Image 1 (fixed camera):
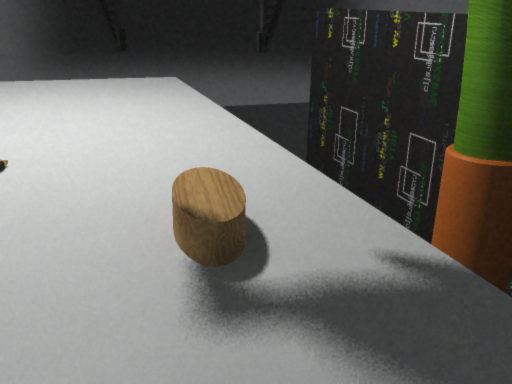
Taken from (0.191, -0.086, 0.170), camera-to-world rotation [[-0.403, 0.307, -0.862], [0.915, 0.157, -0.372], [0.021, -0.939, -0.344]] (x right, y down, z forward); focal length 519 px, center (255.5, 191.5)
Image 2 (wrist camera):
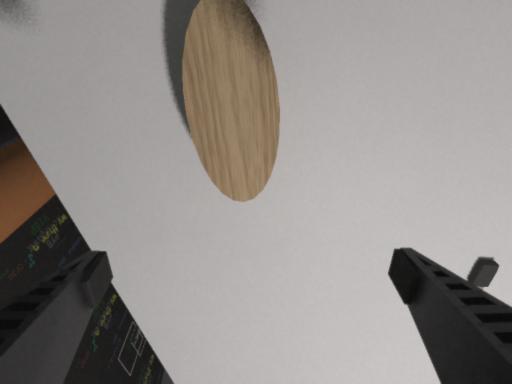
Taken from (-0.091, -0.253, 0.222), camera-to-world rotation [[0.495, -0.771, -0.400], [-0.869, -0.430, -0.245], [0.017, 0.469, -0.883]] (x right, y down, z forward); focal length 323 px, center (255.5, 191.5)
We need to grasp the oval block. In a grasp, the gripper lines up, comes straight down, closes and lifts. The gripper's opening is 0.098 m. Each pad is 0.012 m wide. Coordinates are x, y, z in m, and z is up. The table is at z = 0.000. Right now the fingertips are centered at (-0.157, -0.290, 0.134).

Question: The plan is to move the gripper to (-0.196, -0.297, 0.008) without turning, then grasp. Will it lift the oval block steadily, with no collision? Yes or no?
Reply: No

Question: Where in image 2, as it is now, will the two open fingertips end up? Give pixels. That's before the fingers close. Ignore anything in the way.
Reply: (167, 190) and (298, 189)

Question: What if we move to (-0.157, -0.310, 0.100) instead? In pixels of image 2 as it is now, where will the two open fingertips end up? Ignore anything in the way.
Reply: (180, 230) and (394, 229)

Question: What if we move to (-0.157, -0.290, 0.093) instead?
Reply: (144, 205) and (356, 203)
